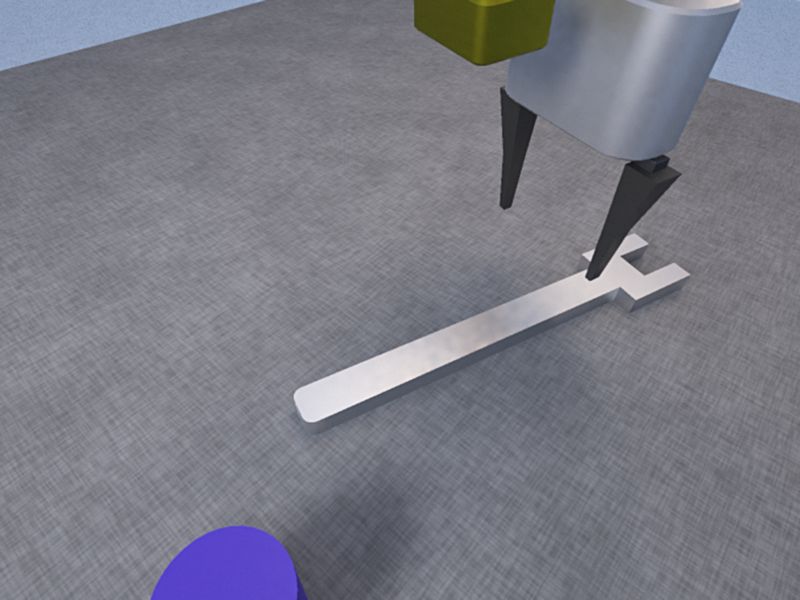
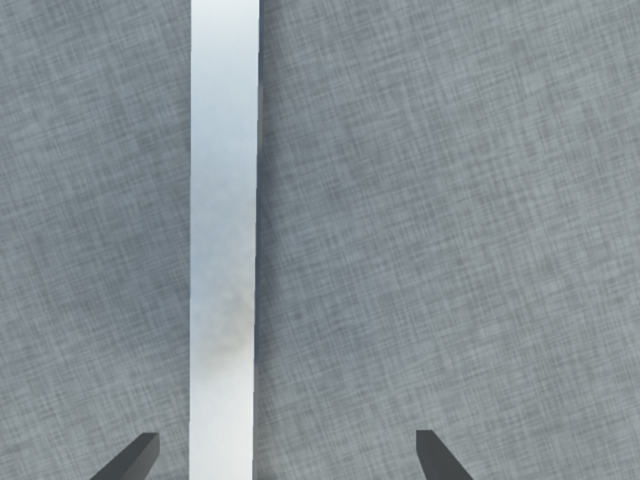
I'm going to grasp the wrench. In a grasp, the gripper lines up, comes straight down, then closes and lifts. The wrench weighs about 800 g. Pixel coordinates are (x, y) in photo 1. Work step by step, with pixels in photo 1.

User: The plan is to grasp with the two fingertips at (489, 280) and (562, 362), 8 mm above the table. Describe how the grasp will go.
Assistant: Way in: clear.
The fingers overlap it by 6 mm from their tips.
Width at the pads: 22 mm
Once gripped, the pads press on it head-on.
Weight: about 800 g
Center of mass: (522, 318), 1 mm horizontally from the middle of where it's gripped
The pads can hold that.
Answer: It's held firmly, and lifts cleanly.
